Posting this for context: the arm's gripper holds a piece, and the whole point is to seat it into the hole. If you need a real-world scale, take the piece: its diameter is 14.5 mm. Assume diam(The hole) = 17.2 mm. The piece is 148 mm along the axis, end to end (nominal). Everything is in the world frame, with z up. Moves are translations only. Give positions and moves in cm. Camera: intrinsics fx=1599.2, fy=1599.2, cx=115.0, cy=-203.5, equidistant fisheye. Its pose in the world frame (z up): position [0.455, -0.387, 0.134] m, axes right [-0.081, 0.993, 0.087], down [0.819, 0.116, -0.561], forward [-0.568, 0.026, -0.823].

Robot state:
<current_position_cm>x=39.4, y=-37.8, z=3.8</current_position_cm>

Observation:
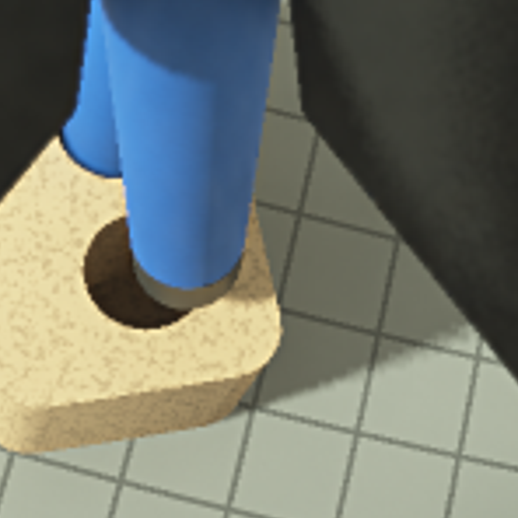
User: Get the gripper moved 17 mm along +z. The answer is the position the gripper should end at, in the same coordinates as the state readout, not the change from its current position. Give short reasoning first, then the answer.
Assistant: Now at x=39.4, y=-37.8, z=3.8
Move by x=0.0, y=0.0, z=1.7
x: 39.4 + 0.0 = 39.4
y: -37.8 + 0.0 = -37.8
z: 3.8 + 1.7 = 5.5
=> x=39.4, y=-37.8, z=5.5
